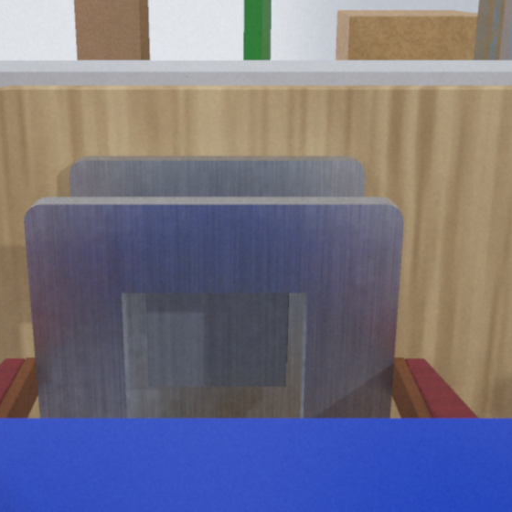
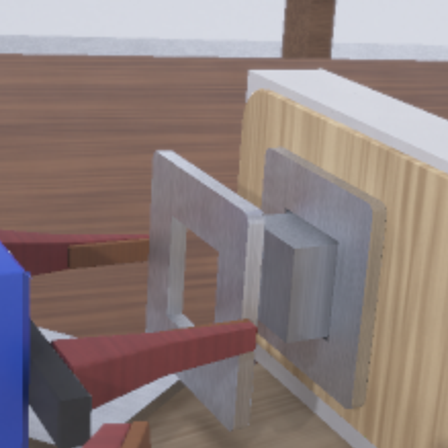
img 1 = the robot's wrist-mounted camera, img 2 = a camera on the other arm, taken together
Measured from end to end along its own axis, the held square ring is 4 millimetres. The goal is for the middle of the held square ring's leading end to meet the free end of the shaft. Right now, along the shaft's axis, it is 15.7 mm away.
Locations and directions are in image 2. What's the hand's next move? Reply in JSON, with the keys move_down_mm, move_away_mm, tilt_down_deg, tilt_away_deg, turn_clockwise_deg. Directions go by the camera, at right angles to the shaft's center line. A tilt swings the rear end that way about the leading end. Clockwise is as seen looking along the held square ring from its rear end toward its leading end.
{"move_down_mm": 0.6, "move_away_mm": 0.2, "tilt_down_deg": 0, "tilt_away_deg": 0, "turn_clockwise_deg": 0}

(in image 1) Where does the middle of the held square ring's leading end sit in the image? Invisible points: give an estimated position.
(215, 363)

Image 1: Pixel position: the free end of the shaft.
(217, 323)

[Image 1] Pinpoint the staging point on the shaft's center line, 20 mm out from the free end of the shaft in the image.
(215, 380)

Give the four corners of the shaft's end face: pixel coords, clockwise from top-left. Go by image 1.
(144, 257), (289, 257), (286, 386), (148, 386)

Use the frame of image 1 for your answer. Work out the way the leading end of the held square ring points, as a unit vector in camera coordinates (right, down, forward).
[0.00, -0.30, 0.95]

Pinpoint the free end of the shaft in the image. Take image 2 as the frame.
(266, 278)

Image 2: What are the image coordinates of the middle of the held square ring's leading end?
(207, 283)

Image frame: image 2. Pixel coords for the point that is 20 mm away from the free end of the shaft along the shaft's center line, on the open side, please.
(190, 288)

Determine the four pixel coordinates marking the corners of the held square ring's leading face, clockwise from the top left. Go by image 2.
(168, 148), (266, 212), (249, 432), (160, 340)

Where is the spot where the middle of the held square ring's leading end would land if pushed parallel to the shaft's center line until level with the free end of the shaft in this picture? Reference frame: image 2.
(266, 276)

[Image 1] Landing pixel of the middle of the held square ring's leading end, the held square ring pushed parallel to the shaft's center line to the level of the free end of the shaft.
(216, 320)
